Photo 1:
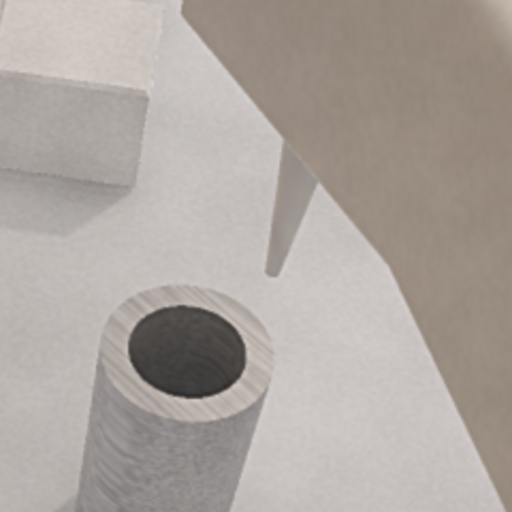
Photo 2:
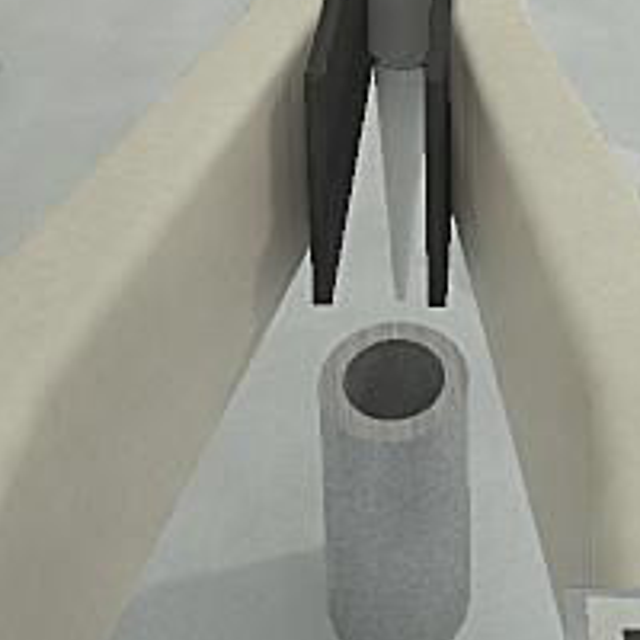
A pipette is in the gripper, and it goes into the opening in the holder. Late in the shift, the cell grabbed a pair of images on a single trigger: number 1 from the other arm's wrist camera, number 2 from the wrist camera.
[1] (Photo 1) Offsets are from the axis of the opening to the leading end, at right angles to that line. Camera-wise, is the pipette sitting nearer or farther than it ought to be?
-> nearer
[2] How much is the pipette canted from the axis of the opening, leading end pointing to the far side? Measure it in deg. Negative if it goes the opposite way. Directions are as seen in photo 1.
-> -2.6
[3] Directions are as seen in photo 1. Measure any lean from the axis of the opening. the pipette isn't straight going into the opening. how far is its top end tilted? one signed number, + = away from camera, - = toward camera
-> +2.6°
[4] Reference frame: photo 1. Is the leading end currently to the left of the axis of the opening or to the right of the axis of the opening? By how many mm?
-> 6.1 mm right
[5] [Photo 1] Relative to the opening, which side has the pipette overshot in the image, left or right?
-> Right
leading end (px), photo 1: [272, 272]
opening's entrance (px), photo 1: [187, 351]
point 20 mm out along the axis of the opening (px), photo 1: [219, 213]
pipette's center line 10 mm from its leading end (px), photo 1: [295, 189]
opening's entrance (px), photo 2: [393, 378]
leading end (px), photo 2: [401, 296]
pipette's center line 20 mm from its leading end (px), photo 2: [403, 138]
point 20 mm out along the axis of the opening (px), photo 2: [390, 237]
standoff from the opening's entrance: 17.8 mm
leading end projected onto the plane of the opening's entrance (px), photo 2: [404, 425]
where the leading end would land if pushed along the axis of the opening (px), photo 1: [238, 390]
